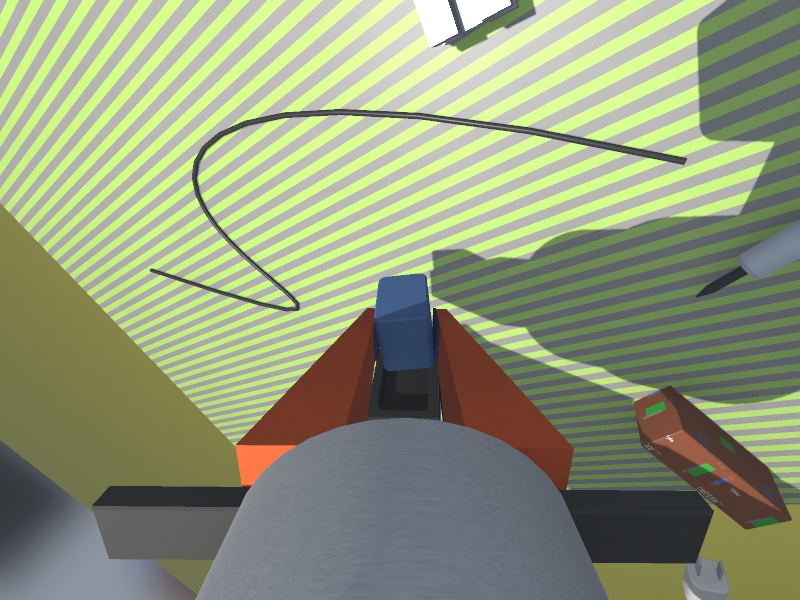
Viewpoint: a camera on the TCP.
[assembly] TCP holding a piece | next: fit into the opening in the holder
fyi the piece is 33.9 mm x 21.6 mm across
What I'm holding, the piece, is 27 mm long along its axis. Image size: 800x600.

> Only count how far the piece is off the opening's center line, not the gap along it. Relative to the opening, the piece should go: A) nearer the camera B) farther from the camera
B
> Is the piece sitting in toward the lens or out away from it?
in
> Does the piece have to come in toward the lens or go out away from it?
out
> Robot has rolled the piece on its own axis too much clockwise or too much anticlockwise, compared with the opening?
anticlockwise
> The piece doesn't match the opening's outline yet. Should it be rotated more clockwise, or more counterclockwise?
It should be rotated more clockwise.
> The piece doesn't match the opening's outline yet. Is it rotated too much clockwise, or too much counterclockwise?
It's rotated too much counterclockwise.
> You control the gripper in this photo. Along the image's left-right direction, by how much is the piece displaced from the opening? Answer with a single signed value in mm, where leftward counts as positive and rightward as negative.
-3.2 mm
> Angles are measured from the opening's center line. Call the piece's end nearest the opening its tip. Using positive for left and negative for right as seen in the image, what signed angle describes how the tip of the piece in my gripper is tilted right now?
-3°
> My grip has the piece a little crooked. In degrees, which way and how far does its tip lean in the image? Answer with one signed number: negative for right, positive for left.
-3°
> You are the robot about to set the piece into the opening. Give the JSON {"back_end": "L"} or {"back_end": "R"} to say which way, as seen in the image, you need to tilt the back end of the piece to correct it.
{"back_end": "R"}
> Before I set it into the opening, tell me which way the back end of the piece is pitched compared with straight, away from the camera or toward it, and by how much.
Away from the camera by 2°
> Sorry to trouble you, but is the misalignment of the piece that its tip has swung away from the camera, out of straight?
No
